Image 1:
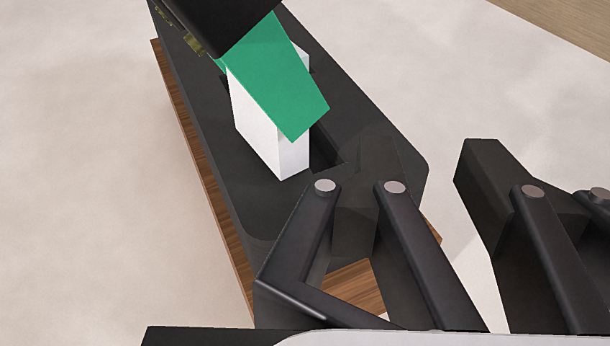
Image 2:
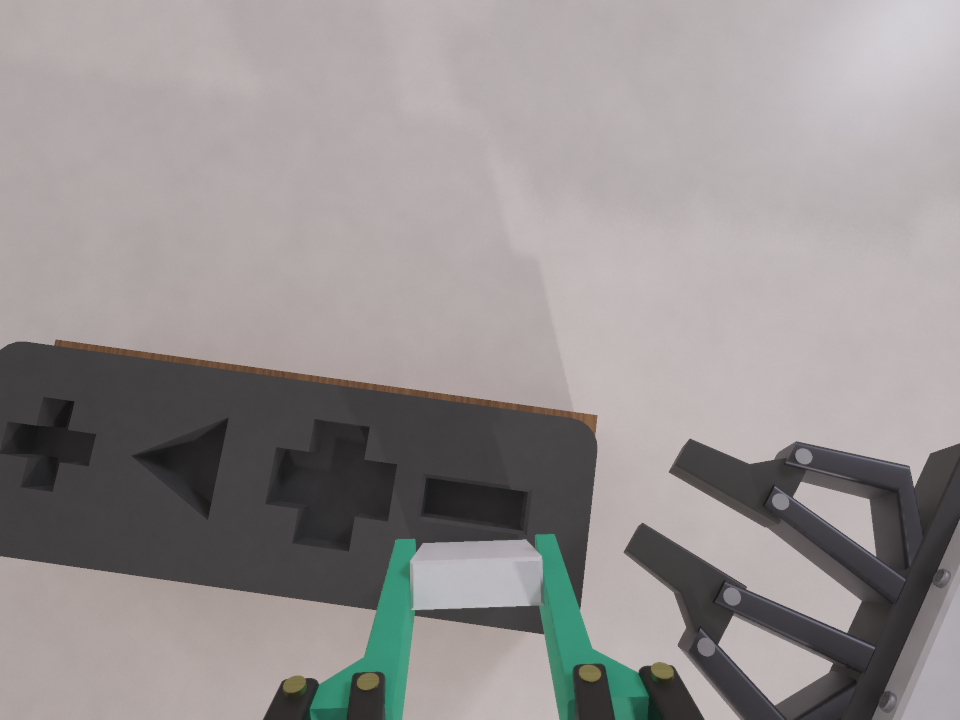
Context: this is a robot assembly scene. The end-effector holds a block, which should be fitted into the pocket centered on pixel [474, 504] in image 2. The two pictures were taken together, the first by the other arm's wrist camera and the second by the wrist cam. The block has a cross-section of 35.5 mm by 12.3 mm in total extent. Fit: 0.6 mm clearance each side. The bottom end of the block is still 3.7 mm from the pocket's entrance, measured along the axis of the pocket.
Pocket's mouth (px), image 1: [309, 137]
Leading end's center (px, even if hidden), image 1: [270, 148]
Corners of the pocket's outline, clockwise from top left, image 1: [278, 116], [306, 107], [344, 160], [313, 171]
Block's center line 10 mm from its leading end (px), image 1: [268, 129]
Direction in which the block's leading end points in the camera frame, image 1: [0.02, 0.68, 0.73]
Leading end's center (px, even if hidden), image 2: [475, 559]
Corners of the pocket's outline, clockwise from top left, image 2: [426, 477], [528, 492], [523, 531], [420, 516]
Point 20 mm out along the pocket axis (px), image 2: [474, 509]
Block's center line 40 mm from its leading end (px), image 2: [476, 578]
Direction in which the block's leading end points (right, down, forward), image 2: [-0.02, 0.19, 0.98]
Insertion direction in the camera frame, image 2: [-0.01, 0.16, 0.99]
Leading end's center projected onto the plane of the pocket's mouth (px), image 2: [475, 557]
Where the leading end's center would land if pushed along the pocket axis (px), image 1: [271, 155]
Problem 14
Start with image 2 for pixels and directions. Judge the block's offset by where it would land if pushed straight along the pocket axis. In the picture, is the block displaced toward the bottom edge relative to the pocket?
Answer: Yes
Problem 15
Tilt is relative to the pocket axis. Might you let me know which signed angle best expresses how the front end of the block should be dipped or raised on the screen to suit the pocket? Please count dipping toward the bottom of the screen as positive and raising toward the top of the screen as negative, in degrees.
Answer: -2.0°
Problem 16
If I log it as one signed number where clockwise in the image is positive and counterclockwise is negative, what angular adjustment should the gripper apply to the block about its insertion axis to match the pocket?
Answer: 9.7°
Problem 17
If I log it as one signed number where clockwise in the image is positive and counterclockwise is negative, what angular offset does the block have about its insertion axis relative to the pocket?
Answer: -9.7°
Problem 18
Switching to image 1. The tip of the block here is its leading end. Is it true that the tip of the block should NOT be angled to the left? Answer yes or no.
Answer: yes
